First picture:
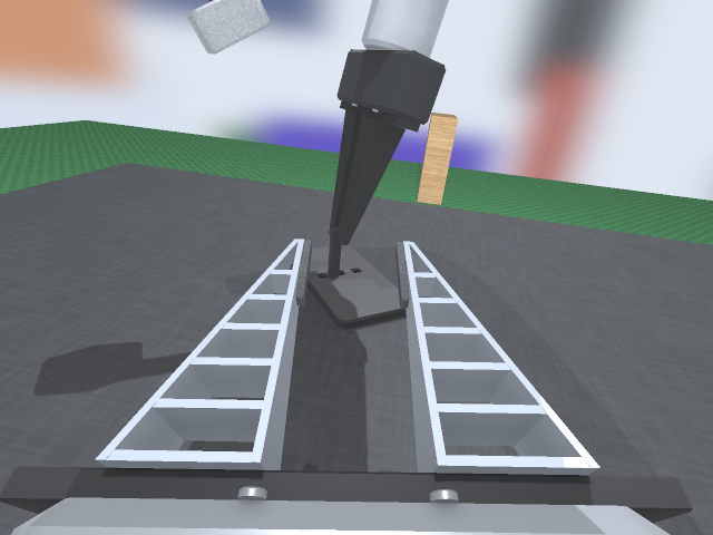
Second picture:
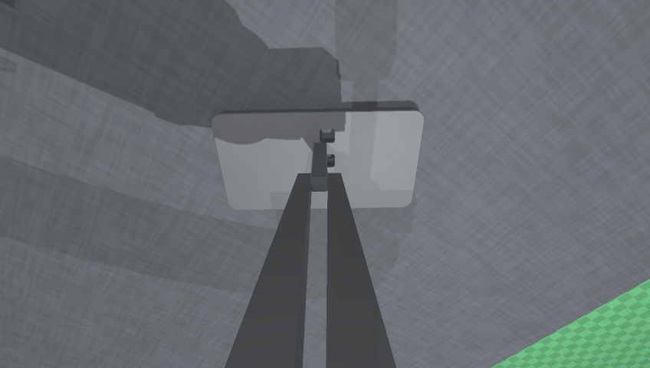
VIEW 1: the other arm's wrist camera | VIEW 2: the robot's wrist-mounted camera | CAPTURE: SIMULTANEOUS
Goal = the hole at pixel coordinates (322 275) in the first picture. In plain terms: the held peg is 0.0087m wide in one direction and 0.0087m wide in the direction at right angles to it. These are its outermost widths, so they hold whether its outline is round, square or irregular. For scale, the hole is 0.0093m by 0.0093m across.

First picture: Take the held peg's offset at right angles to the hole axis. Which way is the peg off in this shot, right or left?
It's off to the right.
